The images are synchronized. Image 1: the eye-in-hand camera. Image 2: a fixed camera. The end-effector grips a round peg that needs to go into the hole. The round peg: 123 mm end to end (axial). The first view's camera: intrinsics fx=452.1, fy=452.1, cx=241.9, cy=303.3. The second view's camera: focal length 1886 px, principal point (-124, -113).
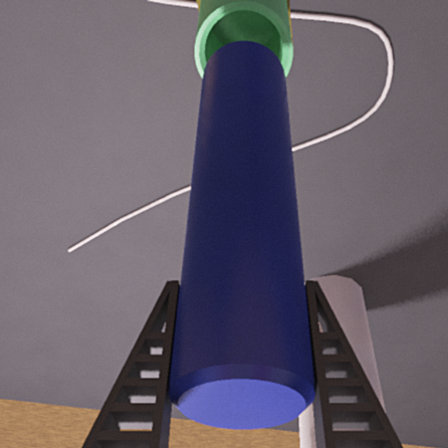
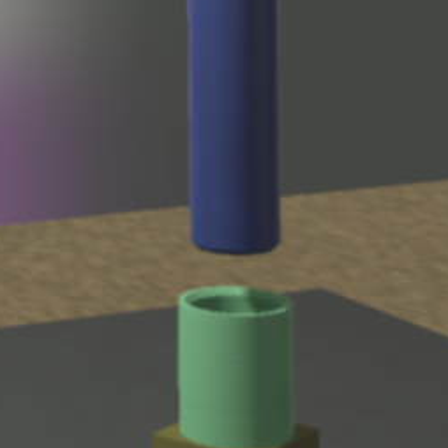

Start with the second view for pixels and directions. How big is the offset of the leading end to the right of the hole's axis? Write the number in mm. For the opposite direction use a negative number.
0.0

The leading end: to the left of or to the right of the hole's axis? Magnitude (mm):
0.0 mm

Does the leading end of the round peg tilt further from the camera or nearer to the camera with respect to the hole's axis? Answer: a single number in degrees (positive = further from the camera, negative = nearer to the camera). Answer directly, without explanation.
0

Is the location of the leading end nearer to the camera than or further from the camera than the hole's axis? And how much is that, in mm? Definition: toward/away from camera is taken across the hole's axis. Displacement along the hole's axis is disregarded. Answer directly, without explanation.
0.0 mm
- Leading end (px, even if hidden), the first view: (244, 81)
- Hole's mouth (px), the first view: (243, 56)
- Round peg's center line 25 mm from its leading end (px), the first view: (243, 122)
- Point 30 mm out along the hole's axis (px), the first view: (243, 99)
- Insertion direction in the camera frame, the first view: [0.00, -0.82, 0.58]
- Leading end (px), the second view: (235, 246)
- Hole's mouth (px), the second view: (235, 300)
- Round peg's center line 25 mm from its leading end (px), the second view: (234, 172)
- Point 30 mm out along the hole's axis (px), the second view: (235, 211)
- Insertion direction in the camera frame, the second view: [0.01, 1.00, 0.04]
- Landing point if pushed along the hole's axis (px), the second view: (235, 300)
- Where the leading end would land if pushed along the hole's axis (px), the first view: (243, 56)
